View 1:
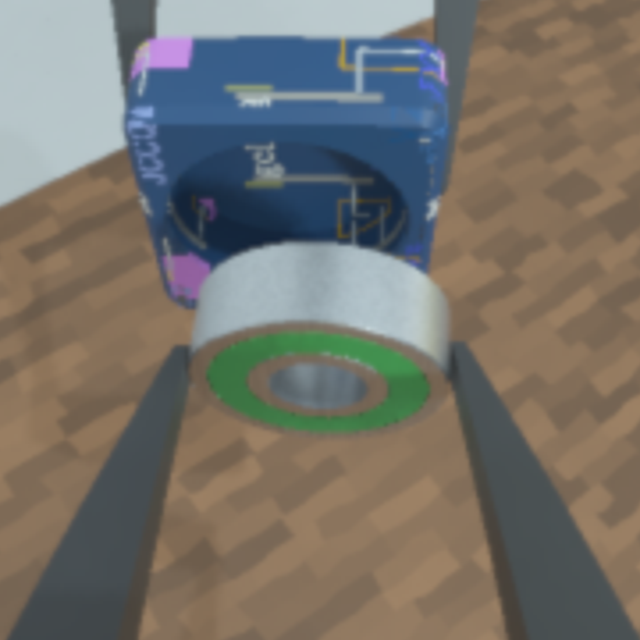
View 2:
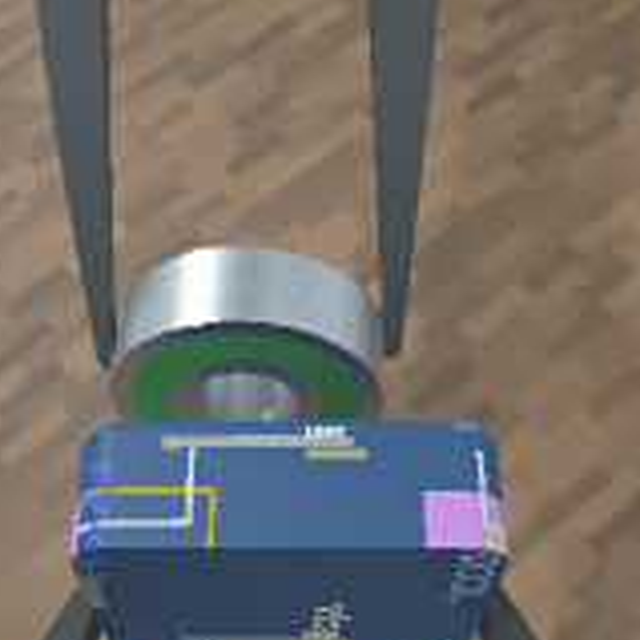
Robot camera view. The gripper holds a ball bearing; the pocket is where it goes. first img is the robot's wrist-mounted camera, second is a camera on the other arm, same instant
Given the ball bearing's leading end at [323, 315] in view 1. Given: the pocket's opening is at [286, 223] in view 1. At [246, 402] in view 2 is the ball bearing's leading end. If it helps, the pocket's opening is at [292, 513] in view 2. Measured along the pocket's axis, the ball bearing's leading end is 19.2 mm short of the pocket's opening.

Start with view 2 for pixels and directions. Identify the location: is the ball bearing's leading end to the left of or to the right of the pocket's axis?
Left
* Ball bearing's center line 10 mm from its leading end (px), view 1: [319, 367]
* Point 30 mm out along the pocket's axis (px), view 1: [278, 371]
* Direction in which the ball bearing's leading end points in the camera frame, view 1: [0.09, -0.88, 0.47]
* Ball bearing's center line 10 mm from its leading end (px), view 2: [249, 349]
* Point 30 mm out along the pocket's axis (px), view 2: [292, 345]
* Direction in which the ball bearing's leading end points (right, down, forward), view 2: [-0.04, 0.92, -0.39]
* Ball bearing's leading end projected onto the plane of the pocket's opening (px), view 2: [243, 513]
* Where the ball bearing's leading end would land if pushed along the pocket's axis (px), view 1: [326, 223]
